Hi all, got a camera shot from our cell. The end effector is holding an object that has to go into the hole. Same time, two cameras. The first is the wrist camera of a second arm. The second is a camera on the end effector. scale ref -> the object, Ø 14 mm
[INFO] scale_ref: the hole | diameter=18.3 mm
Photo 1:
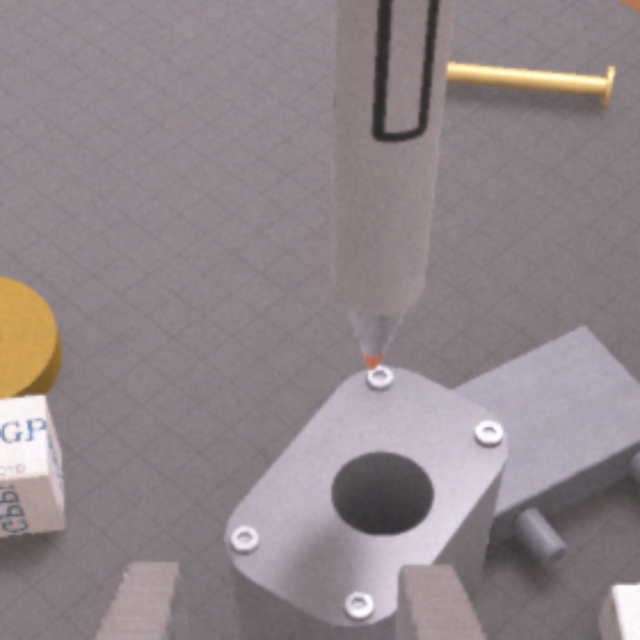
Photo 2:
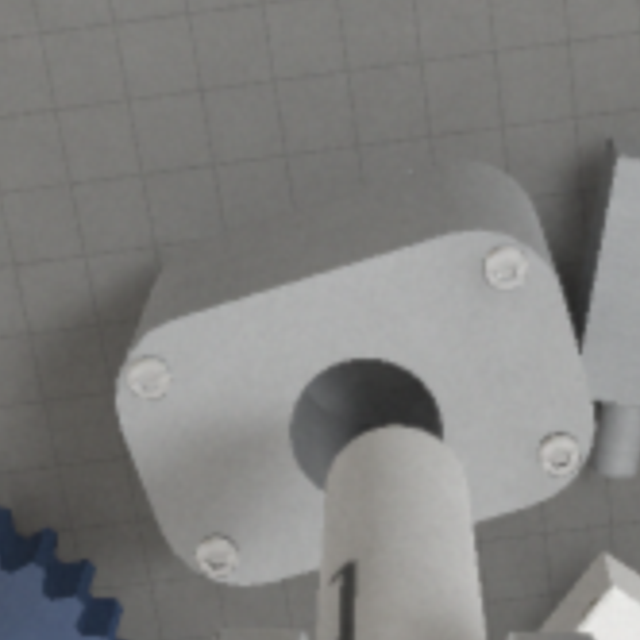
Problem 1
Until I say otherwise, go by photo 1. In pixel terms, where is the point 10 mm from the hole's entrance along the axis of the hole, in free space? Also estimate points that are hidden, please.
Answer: (385, 459)
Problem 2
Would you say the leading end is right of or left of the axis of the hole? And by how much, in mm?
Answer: left, 3 mm
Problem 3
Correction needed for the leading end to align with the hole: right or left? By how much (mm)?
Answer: right, 3 mm
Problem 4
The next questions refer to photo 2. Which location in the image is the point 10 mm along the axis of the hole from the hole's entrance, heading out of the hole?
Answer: (366, 460)
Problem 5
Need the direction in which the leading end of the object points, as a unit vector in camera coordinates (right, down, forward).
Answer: [-0.02, -0.44, 0.90]
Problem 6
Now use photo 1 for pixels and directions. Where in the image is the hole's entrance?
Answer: (382, 493)
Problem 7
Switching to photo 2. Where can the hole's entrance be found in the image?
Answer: (366, 432)
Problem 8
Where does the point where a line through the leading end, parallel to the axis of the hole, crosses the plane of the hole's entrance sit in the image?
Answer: (392, 366)
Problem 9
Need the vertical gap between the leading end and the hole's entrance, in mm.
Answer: 24 mm
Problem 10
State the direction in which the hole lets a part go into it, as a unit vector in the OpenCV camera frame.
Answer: [-0.02, -0.44, 0.90]
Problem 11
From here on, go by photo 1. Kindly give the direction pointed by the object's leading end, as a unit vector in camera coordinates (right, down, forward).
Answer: [0.01, 0.49, 0.87]
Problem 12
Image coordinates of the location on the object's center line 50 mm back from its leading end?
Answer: (388, 107)
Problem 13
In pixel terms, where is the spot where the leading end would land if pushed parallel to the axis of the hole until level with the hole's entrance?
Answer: (366, 455)
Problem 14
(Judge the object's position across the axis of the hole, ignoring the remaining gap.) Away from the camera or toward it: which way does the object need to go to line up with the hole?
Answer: toward
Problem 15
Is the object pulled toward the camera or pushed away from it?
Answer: pushed
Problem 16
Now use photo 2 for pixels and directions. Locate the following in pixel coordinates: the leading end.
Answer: (394, 432)
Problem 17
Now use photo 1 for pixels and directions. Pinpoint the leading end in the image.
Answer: (372, 366)
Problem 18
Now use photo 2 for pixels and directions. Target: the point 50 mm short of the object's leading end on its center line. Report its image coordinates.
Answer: (400, 620)
